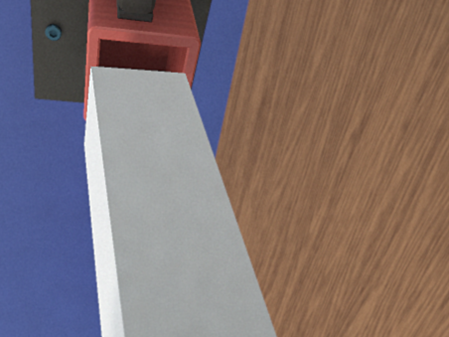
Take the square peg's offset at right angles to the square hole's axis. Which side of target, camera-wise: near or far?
Near.
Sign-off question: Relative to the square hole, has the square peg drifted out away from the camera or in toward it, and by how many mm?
In toward the camera, 2 mm
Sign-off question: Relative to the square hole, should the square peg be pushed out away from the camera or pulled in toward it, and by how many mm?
Out away from the camera, 2 mm
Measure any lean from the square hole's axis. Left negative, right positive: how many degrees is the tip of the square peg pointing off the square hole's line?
-5°
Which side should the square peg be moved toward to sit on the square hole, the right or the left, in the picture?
right
